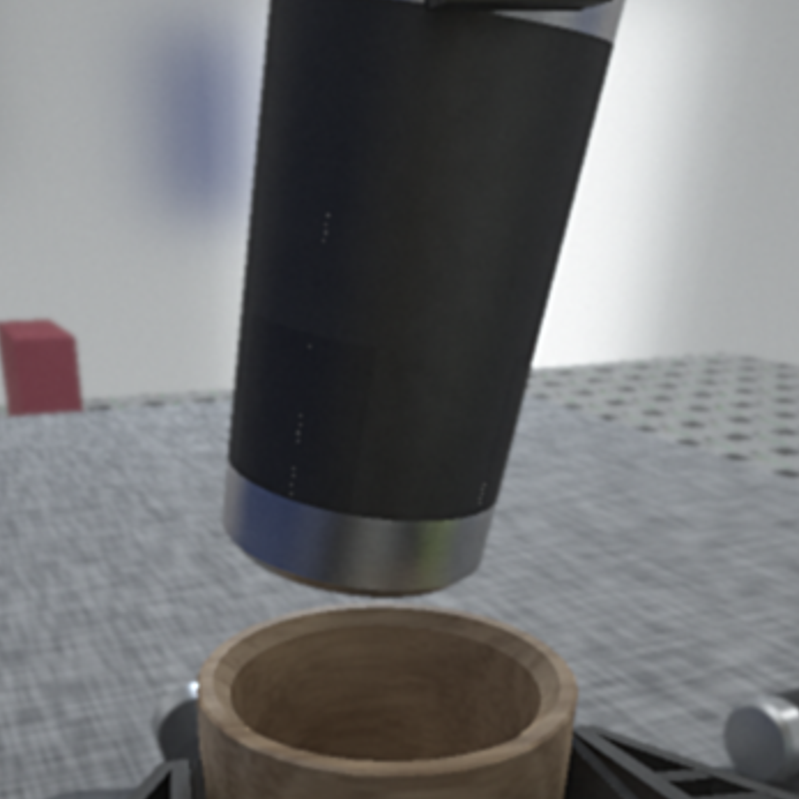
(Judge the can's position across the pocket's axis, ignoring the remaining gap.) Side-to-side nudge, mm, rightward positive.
4.7 mm

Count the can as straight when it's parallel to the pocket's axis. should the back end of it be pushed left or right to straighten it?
left

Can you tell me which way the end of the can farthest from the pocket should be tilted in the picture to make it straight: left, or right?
Left

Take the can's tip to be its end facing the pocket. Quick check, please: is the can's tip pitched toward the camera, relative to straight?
No

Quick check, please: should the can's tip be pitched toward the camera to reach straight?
Yes

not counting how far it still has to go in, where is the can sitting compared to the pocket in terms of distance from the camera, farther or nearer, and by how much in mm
farther, 14.5 mm
